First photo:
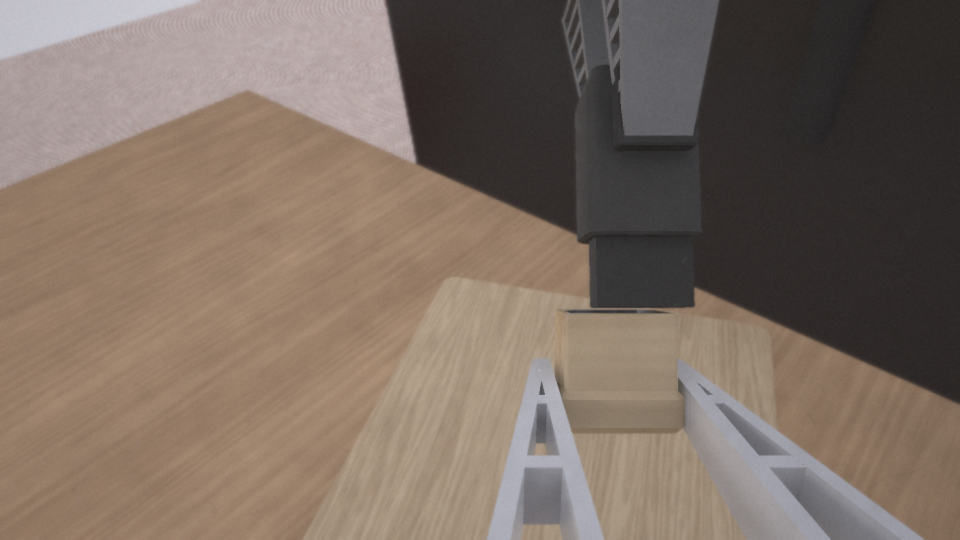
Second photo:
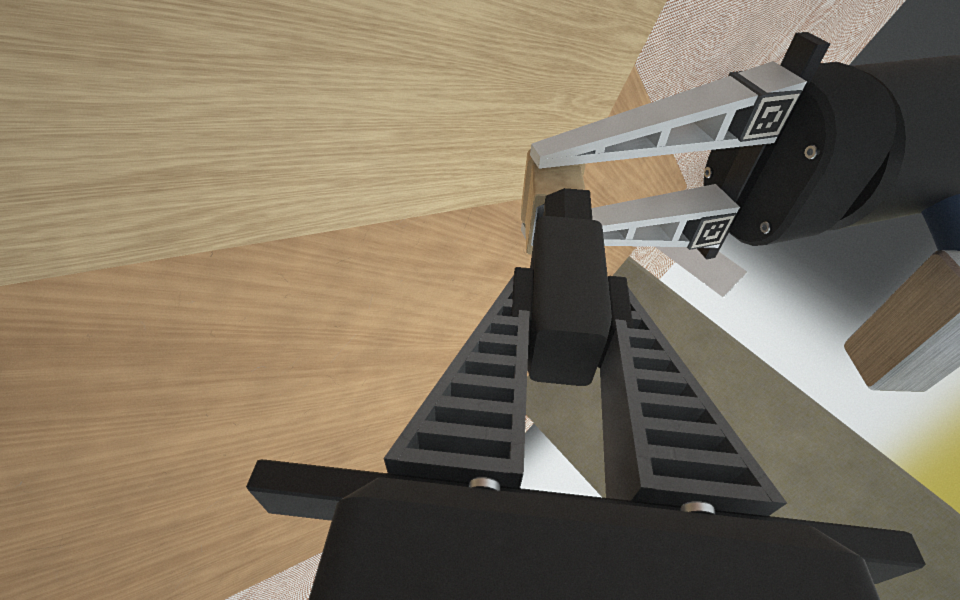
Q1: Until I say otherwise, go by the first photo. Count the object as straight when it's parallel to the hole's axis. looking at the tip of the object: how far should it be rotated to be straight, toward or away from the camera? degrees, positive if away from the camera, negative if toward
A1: +4°

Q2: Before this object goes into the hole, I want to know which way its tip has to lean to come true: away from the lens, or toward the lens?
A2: Away from the lens

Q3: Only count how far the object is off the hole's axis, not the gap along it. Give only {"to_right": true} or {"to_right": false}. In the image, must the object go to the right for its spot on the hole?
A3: {"to_right": false}

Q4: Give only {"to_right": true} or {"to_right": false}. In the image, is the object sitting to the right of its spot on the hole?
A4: {"to_right": true}
